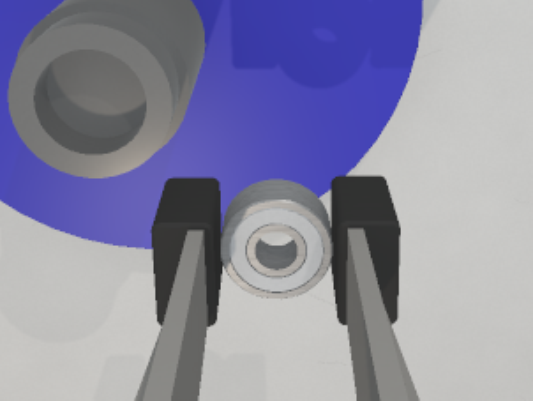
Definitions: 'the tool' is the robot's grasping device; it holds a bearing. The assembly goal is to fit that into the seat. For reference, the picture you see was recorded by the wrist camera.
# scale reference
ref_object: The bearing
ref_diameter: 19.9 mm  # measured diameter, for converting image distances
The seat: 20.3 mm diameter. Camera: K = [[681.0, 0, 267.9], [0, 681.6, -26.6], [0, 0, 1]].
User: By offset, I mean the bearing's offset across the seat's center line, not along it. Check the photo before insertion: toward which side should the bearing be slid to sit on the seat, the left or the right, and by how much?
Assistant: The left, 38.7 mm

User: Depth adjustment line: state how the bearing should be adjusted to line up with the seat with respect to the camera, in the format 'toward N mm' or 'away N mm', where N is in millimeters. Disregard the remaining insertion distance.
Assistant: toward 14.5 mm

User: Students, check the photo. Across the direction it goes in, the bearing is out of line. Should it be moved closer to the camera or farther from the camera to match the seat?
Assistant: Closer

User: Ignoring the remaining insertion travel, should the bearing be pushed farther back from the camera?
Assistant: No.
